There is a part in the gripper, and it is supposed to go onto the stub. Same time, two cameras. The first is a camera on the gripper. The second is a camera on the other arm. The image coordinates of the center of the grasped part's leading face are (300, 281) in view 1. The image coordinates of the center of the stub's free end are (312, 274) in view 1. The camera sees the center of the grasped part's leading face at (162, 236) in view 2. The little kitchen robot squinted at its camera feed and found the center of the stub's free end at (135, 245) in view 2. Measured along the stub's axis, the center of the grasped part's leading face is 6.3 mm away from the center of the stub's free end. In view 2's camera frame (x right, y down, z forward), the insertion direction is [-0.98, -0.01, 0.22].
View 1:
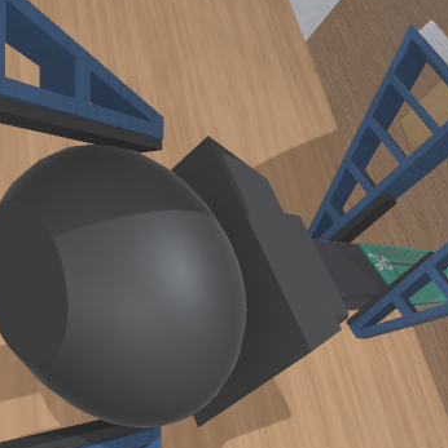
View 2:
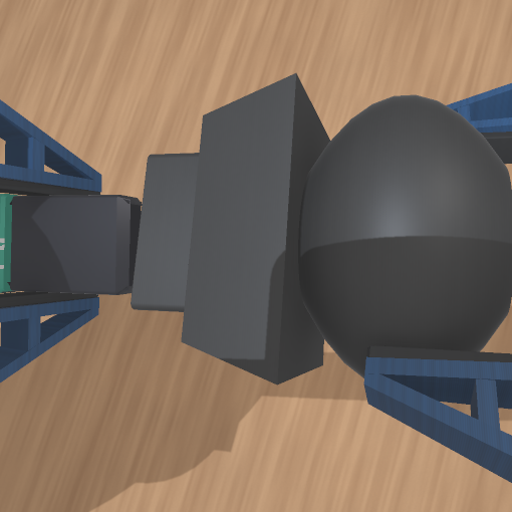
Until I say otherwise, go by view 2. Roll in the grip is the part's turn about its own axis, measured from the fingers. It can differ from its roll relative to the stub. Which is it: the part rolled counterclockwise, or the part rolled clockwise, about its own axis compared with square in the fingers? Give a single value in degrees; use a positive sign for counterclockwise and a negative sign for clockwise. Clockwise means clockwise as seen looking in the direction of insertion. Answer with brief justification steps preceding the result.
Across its leading end, its midline runs from (154, 310) to (170, 166)
Square in the fingers, that would run from (132, 297) to (187, 187)
So it's rolled about 31° counterclockwise
Answer: 31
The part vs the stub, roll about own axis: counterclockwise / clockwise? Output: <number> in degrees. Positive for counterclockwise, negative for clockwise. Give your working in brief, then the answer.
Across its leading end, its midline runs from (154, 310) to (170, 166)
Matched to the stub, that would run from (161, 310) to (164, 163)
So it's rolled about 9° clockwise
Answer: -9
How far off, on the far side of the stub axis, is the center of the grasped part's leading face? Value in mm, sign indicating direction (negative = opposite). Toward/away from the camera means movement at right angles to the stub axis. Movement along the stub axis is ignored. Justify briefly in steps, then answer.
View 2: leading end at (162, 236), stub at (135, 245)
View 1: leading end at (300, 281), stub at (312, 274)
Let g be the gap along the axis, d the offset away from view 2's camera, and s the offset downward in view 2
s ≈ -1.9 mm
In view 2 it looks 5.5 mm out along the axis: 0.82 g + 0.57 d + 0.01 s = 5.5
In view 1 it looks 1.7 mm across the axis (down is positive): 0.66 d - 0.75 s = 1.7
Solving: g = 6.4 mm, d = 0.4 mm
Answer: 0.4
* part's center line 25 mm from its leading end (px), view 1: (230, 281)
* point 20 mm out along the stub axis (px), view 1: (262, 274)
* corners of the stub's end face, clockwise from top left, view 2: (127, 199), (143, 201), (141, 288), (126, 290)
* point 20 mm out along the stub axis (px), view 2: (220, 246)
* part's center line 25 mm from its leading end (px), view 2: (273, 237)
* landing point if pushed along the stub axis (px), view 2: (136, 236)
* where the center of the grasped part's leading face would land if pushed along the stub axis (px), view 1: (315, 281)
